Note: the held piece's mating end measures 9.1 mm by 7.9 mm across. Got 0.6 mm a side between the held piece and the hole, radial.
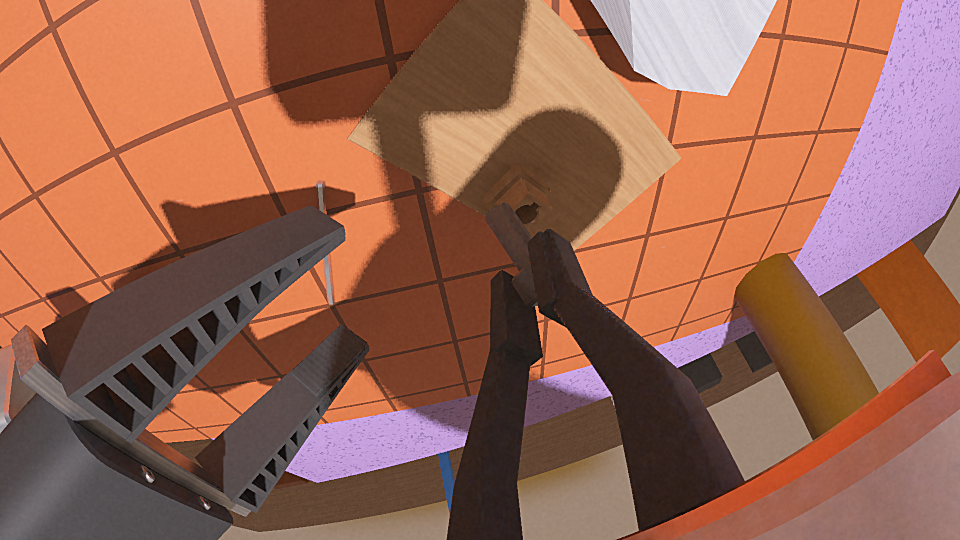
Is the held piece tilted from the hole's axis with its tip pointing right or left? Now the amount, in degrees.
Left, 11°

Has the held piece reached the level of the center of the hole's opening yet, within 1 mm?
No

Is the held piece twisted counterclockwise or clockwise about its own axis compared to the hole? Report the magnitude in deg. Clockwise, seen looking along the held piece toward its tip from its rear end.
Counterclockwise, 5°

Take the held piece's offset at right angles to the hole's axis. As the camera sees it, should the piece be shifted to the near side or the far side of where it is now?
the far side

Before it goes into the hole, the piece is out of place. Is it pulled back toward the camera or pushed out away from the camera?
Pulled back

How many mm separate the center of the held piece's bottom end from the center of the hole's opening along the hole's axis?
8.2 mm

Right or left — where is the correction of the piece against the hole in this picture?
Right

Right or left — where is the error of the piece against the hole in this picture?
Left

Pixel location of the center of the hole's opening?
(525, 215)

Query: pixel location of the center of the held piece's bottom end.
(495, 213)

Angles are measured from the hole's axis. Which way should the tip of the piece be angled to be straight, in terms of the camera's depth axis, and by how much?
Away from the camera, 17°

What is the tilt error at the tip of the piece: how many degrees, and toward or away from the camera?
17° toward the camera

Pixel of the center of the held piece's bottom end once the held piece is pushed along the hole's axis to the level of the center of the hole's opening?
(489, 197)

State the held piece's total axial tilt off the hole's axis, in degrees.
21°
